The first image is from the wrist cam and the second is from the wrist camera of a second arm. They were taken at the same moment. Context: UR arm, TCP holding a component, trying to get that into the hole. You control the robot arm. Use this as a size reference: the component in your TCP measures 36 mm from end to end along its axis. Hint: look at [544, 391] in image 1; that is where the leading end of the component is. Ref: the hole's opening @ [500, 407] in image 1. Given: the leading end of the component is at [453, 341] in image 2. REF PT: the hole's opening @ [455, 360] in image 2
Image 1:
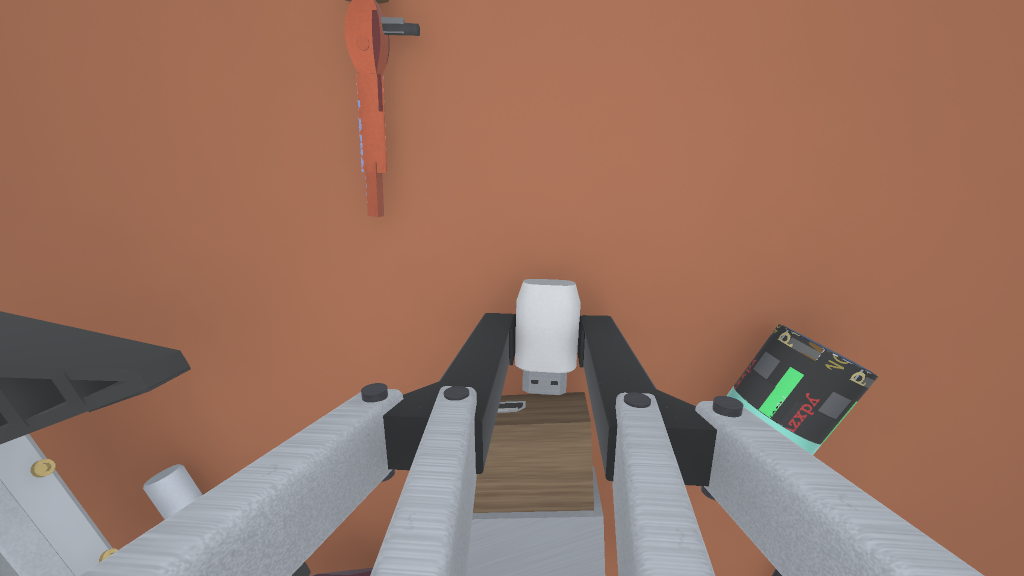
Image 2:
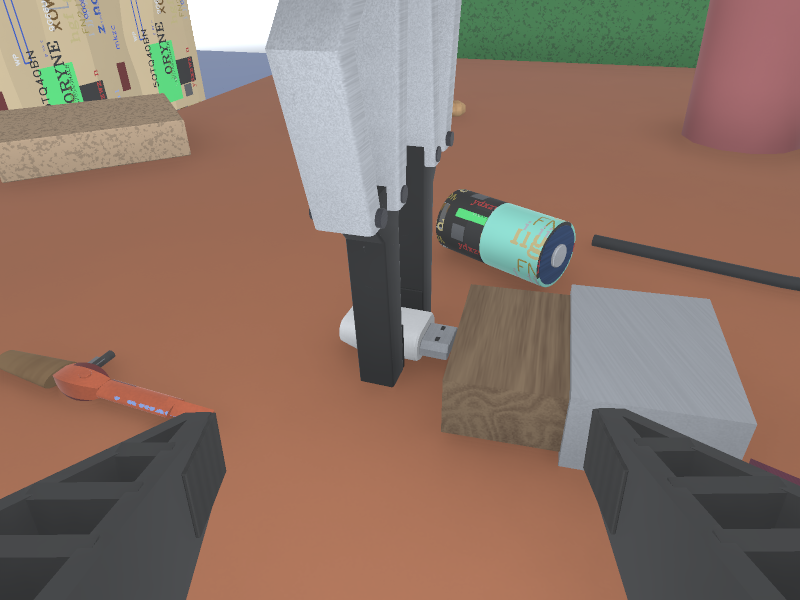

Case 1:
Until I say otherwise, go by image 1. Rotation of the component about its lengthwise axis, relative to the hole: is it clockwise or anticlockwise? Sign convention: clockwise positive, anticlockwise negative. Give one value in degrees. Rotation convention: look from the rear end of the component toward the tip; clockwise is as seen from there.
1
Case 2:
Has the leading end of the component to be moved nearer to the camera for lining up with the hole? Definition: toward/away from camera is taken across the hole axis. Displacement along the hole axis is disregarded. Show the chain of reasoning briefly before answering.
Image 1: tip at [544, 391], hole at [500, 407]
Image 2: tip at [453, 341], hole at [455, 360]
Let g be the gap along the axis, d the offset away from image 1's camera, and s the offset to the right in image 1
s ≈ 14.4 mm
In image 1 it looks 3.3 mm out along the axis: 0.87 g + 0.49 d - 0.03 s = 3.3
In image 2 it looks -5.9 mm across the axis (down is positive): 0.84 d - 0.54 s = -5.9
Solving: g = 3.0 mm, d = 2.2 mm
So: yes
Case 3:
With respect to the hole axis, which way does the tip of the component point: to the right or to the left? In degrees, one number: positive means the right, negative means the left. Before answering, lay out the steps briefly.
Tip at [544, 391]
30 mm back along its center line: [548, 301]
If it were straight, that would be at [537, 301]
The difference has a component of 10.7 px to the right
At about 3.3 px/mm, that's 10.7 / 3.3 = 3.2 mm
Its rear end leans asin(3.2 / 30) = 6° that way, so its tip points to the left
So: -6
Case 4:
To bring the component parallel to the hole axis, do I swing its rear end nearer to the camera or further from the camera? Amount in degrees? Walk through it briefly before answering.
If it were straight, the component would be seen about 62° from end-on
It's seen about 63° from end-on
Its rear end leans 63 - 62 = 1° further from the camera, so its tip points nearer to the camera
So: nearer, 1°
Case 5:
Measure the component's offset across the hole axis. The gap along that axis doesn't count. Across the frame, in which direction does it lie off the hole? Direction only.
right
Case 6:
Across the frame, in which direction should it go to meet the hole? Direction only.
left
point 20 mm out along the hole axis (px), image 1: [494, 348]
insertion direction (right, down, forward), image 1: [0.08, 0.96, 0.26]
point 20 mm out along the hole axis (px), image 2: [389, 351]
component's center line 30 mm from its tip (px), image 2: [365, 325]
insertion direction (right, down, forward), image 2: [0.97, 0.12, -0.22]
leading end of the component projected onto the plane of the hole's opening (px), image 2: [462, 342]
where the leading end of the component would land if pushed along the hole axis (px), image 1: [544, 399]
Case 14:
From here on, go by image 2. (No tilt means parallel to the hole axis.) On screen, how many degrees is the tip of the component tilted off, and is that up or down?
3°, down
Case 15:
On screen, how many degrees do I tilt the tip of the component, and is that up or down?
3°, up
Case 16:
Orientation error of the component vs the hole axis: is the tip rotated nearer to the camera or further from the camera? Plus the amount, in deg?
nearer, 5°
